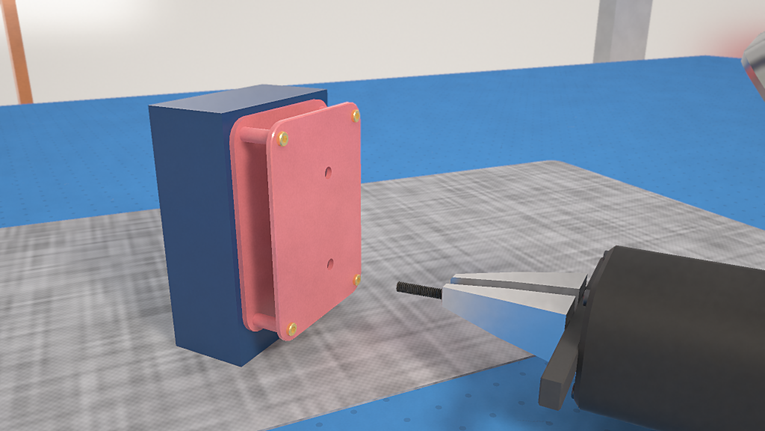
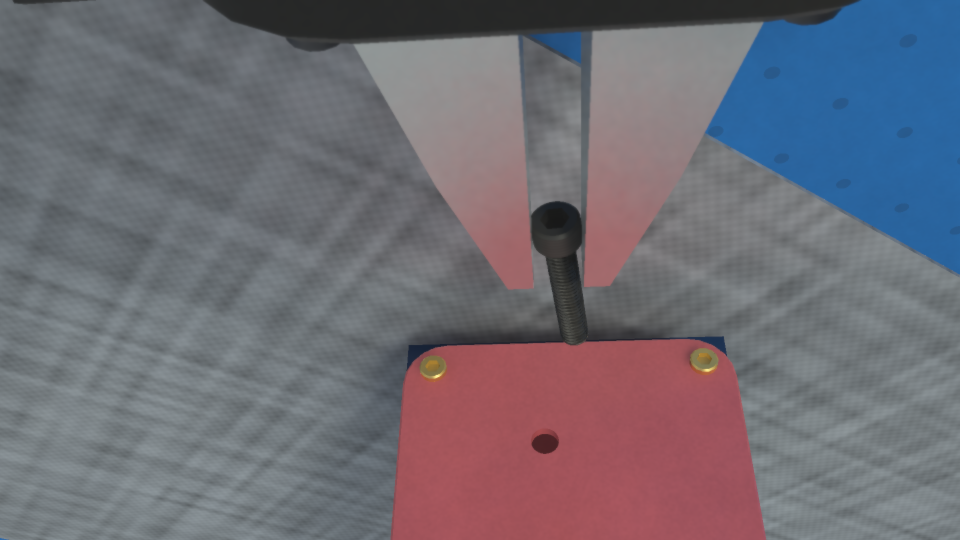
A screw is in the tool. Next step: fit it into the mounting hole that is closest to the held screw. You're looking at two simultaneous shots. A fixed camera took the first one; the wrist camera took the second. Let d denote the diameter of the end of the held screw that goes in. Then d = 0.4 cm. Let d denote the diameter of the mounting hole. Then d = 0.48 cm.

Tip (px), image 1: [397, 286]
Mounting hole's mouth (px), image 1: [330, 264]
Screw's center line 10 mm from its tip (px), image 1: [423, 291]
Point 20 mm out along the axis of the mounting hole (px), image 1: [375, 274]
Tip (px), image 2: [574, 334]
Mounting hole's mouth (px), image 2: [544, 441]
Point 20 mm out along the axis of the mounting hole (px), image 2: [541, 380]
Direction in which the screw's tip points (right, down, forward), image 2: [0.18, 0.60, 0.78]
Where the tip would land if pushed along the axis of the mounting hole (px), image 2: [574, 439]
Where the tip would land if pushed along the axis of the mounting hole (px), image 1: [323, 269]

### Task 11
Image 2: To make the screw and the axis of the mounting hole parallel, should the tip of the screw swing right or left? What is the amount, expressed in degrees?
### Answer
6° left

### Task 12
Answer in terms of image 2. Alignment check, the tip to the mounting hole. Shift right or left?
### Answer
Left

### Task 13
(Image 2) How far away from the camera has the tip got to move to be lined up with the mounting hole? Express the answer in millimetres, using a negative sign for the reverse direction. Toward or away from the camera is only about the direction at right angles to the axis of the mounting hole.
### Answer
-0.3

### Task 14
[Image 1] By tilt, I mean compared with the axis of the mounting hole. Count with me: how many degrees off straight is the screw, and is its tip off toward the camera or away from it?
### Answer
5 degrees, toward the camera.

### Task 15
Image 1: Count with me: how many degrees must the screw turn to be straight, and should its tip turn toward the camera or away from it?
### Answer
5 degrees, away from the camera.
